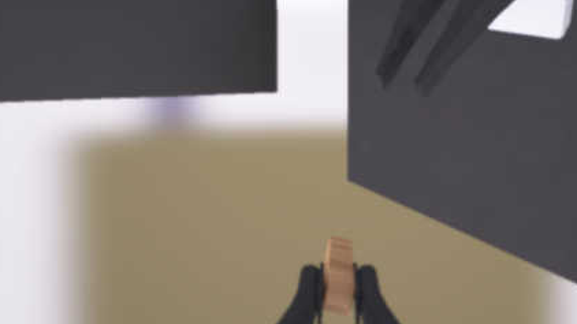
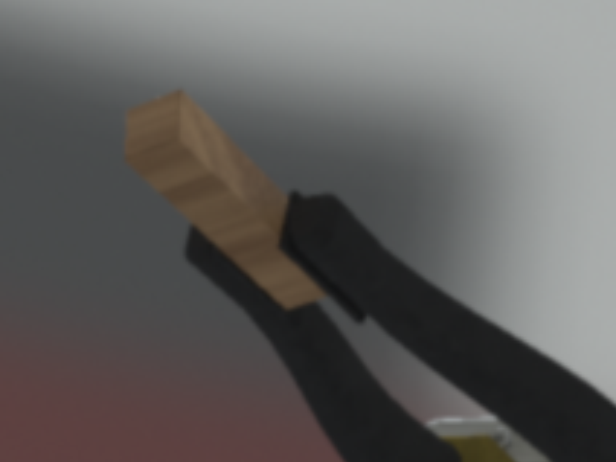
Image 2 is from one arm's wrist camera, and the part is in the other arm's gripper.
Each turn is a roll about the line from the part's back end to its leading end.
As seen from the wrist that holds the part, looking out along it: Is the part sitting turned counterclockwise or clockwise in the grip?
Clockwise
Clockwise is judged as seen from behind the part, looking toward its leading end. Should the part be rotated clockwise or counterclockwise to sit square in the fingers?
Counterclockwise
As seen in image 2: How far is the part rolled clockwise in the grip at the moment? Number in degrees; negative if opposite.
-14
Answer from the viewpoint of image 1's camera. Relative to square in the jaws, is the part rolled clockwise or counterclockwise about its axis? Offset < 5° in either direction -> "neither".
Clockwise
